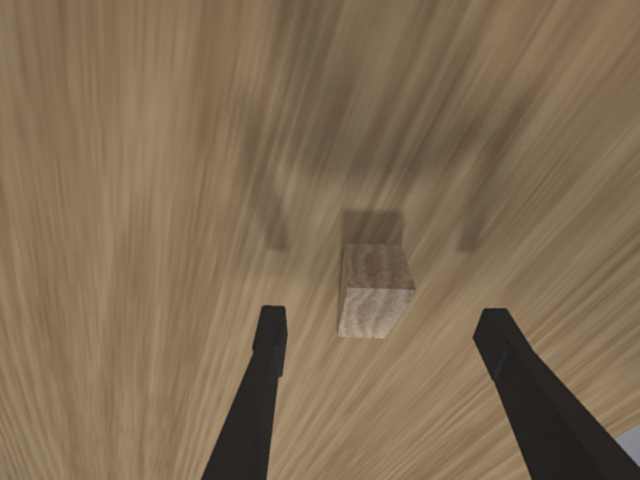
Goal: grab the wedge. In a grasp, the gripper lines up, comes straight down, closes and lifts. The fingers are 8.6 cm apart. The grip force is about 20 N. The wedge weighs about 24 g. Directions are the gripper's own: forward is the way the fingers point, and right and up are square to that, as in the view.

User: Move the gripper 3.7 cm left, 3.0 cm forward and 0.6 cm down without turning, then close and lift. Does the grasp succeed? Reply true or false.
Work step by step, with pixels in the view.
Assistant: Open fingertips: (226, 286) and (384, 288)
Their height above the table: 0.9 cm
Way in: a finger hits the wedge at (409, 302).
Answer: false

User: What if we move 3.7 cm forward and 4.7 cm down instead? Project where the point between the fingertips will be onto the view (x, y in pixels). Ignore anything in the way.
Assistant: (366, 329)
